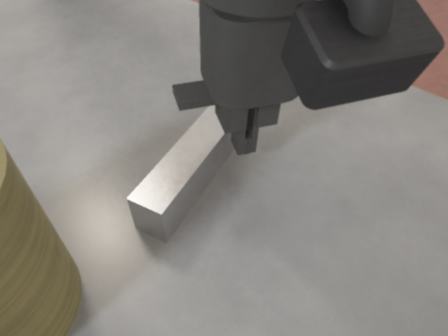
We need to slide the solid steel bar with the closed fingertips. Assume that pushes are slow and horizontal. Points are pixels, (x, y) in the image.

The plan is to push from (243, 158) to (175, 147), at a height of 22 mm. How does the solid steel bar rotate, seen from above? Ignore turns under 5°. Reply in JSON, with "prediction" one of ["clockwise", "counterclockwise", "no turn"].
{"prediction": "counterclockwise"}
